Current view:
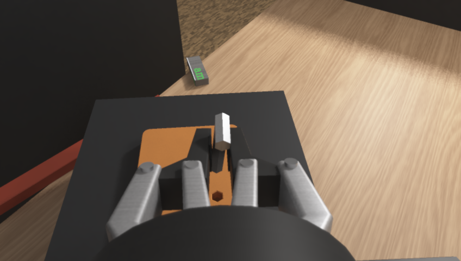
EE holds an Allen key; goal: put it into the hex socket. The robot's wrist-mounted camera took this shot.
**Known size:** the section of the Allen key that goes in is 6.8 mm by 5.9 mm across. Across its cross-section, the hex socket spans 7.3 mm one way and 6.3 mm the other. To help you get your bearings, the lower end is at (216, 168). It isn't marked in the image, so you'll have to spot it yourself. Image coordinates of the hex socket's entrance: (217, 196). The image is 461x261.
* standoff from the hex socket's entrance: 37.9 mm
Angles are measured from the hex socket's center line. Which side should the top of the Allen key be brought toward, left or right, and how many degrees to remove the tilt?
Left, 5°
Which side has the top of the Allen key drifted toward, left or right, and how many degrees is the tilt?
Right, 5°
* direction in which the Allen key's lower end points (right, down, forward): [-0.11, 0.66, 0.74]
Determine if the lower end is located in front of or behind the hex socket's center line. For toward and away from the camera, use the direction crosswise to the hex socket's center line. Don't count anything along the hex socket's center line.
in front
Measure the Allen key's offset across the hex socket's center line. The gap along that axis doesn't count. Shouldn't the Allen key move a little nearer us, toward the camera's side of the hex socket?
No
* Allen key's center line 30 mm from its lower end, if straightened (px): (214, 128)
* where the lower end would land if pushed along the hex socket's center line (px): (217, 203)
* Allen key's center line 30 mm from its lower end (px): (221, 128)
